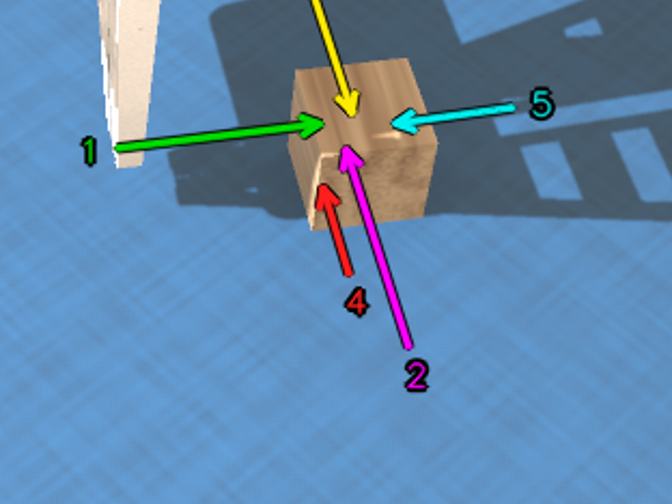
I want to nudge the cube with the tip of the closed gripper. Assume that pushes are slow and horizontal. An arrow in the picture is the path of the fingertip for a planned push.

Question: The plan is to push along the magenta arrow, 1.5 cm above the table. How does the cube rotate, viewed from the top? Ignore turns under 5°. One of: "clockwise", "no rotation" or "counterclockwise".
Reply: clockwise
